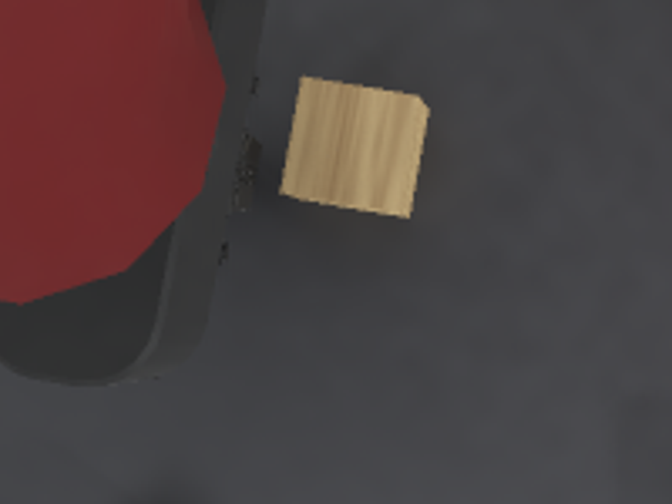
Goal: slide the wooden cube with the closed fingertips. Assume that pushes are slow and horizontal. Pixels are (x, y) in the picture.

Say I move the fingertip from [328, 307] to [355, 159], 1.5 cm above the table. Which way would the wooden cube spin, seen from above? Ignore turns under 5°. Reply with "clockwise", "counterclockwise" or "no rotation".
no rotation

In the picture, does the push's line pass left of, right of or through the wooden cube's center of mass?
Through it

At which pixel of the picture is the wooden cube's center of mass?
[357, 149]

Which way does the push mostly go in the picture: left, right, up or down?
up
